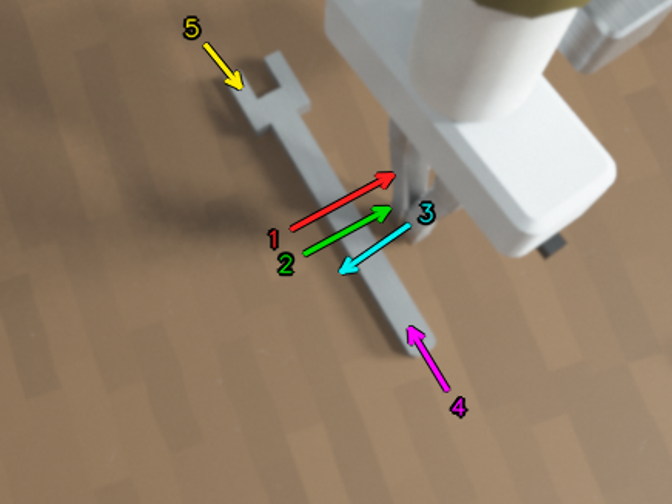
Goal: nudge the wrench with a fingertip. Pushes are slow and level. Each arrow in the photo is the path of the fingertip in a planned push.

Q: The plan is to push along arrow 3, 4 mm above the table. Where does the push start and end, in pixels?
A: From (408, 225) to (342, 271)

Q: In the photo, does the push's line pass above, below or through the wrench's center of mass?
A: Below it

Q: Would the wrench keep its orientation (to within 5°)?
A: No.
